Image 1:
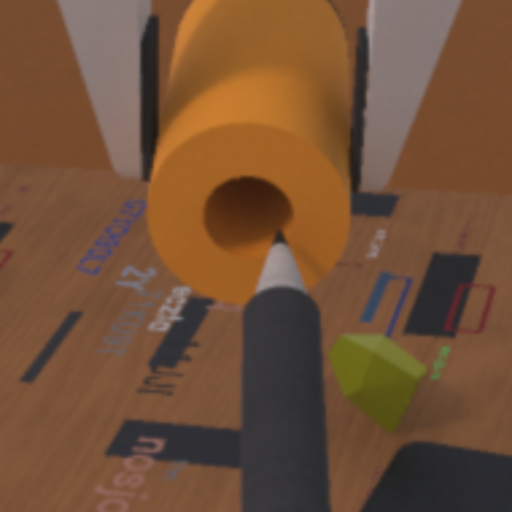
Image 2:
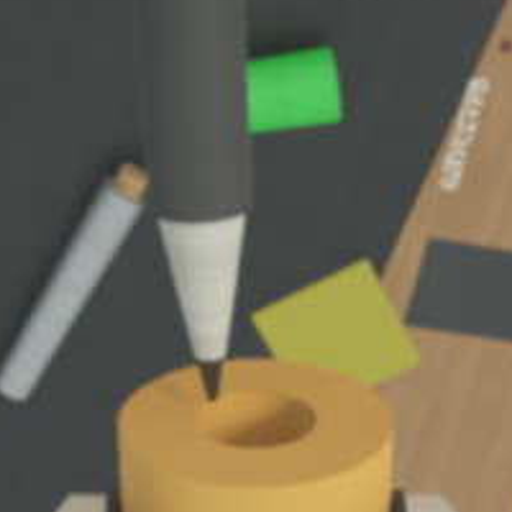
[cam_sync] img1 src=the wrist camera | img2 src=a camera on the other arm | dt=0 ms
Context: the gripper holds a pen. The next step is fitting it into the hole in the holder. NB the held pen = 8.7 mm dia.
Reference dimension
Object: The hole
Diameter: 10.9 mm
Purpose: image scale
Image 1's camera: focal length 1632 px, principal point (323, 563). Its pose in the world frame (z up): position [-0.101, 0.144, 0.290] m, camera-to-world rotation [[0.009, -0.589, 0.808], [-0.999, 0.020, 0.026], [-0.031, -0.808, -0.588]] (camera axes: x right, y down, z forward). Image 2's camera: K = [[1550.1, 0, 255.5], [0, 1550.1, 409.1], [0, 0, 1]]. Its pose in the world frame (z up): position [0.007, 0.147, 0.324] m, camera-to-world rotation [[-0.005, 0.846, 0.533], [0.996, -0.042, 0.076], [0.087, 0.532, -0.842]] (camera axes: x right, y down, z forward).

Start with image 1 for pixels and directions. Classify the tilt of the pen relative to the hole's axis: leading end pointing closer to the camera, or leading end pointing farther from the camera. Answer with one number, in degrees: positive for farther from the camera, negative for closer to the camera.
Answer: -2
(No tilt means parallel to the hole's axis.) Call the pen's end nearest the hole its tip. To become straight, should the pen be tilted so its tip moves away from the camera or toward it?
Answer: It should be tilted so its tip moves away from the camera.
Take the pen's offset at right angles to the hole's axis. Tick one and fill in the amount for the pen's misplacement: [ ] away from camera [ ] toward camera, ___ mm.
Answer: Away from camera, 1.0 mm
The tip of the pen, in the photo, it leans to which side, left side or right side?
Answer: left
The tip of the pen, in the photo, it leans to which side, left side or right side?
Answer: left
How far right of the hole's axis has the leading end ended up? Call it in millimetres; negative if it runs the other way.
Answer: 3.8
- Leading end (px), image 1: (279, 233)
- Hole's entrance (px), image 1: (248, 217)
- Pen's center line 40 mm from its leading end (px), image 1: (284, 444)
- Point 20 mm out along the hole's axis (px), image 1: (241, 308)
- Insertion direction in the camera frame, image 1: [0.01, -0.65, 0.76]
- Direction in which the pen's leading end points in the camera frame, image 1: [-0.03, -0.68, 0.73]
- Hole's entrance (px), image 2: (255, 418)
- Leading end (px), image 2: (212, 400)
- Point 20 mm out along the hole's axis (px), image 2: (254, 204)
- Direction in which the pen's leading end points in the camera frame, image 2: [0.04, 0.90, 0.43]
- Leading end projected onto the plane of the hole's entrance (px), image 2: (213, 412)
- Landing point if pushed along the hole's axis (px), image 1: (279, 228)
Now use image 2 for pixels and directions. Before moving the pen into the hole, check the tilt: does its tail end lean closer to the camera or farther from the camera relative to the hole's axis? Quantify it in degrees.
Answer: Farther, 2 deg
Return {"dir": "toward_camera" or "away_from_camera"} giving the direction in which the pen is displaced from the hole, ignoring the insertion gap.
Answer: {"dir": "away_from_camera"}
